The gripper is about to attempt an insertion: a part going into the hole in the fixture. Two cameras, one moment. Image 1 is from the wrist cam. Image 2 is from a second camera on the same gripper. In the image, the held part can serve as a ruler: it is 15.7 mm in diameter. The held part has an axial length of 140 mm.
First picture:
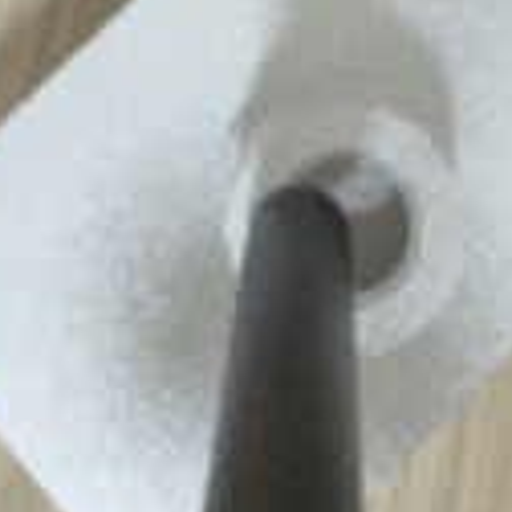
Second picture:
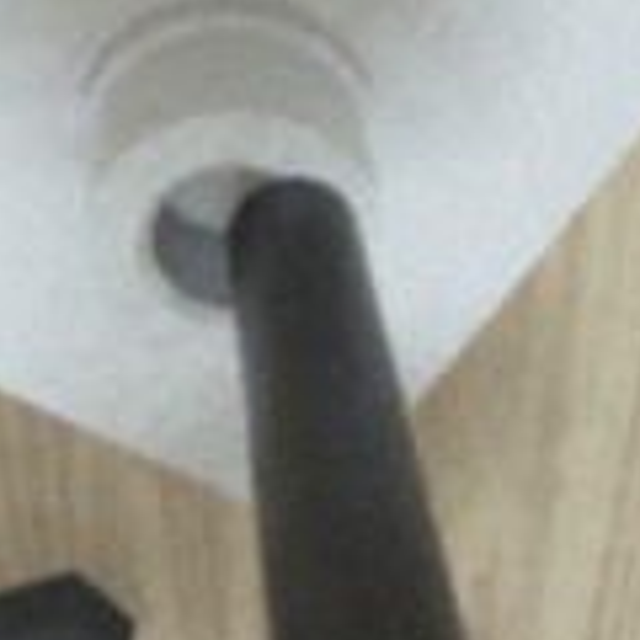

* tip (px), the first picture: (299, 238)
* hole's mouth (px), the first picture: (347, 228)
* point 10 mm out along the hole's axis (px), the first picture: (351, 244)
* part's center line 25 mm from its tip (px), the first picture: (294, 309)
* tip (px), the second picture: (293, 239)
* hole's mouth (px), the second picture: (234, 248)
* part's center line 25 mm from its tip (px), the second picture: (311, 336)
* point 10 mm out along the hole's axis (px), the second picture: (237, 295)
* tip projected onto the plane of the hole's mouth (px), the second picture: (292, 228)
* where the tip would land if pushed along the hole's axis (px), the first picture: (298, 234)
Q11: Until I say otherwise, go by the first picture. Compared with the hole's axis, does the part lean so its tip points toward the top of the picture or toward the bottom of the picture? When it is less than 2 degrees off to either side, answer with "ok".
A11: up
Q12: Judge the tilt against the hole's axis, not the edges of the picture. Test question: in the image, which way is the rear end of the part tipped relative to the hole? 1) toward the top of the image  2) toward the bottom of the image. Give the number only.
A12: 2
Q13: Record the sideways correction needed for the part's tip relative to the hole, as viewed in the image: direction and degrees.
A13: Left, 3°
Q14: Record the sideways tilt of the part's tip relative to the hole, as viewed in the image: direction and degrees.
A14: Right, 3°
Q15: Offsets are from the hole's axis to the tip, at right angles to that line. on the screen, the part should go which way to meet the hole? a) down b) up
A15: b
